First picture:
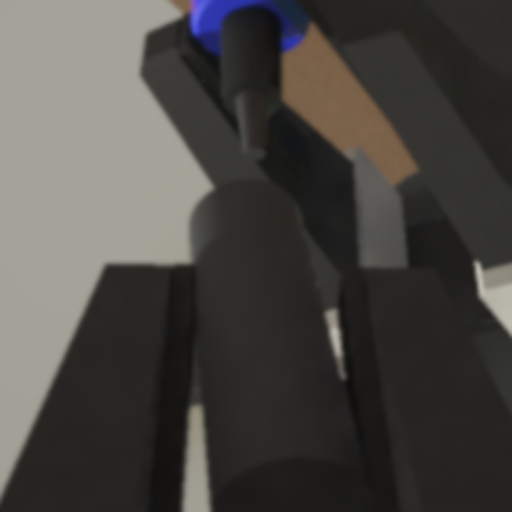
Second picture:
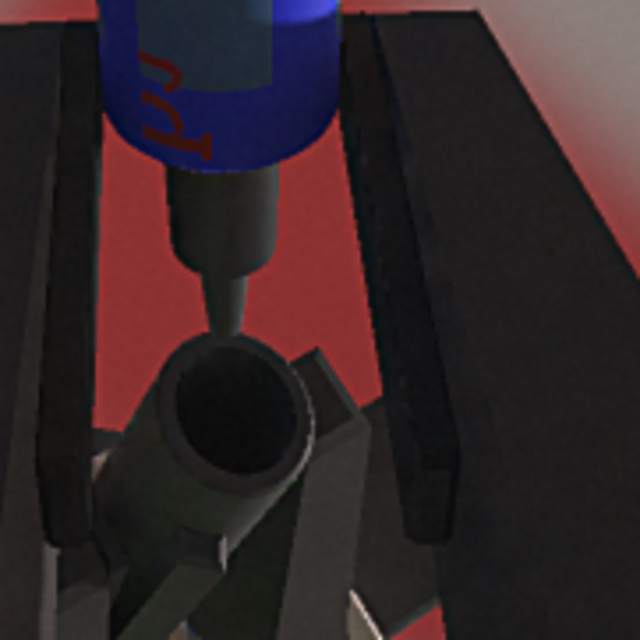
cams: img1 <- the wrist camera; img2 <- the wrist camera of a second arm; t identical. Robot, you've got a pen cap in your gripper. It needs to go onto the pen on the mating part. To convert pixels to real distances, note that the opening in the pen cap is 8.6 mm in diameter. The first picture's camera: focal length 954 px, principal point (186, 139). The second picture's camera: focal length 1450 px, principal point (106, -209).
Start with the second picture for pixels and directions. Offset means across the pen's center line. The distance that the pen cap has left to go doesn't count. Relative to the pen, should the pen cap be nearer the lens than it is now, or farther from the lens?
Nearer
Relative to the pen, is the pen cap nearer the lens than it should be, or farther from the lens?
Farther
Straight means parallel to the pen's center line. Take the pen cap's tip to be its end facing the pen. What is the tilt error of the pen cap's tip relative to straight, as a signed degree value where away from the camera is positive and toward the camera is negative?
-18°
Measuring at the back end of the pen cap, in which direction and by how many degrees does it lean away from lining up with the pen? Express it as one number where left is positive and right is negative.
+17°
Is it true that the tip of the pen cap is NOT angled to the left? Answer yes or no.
yes
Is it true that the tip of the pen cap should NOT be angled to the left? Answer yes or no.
no
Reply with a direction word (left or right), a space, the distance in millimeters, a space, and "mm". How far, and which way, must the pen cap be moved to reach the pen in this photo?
left 0.6 mm
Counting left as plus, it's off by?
-0.6 mm
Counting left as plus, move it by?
0.6 mm
